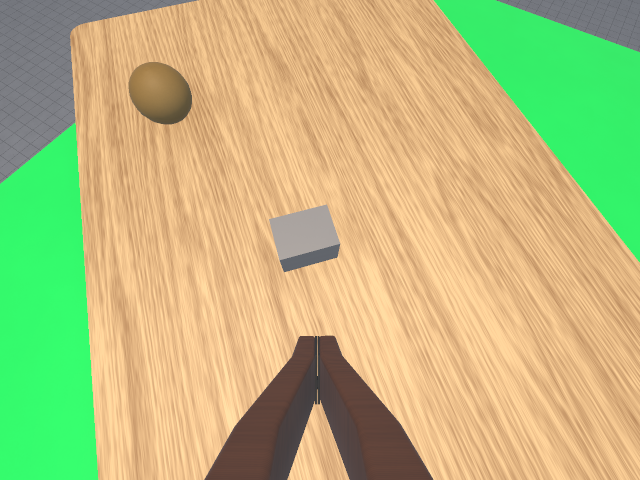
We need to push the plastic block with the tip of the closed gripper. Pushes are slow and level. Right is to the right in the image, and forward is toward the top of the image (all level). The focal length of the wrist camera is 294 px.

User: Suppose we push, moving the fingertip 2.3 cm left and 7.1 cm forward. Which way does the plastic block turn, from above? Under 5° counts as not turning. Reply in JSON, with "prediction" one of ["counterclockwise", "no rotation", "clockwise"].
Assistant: {"prediction": "clockwise"}

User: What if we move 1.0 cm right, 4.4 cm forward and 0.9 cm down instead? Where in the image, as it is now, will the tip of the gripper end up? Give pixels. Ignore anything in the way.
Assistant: (334, 279)

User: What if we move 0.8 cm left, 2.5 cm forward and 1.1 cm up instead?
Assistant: (303, 306)
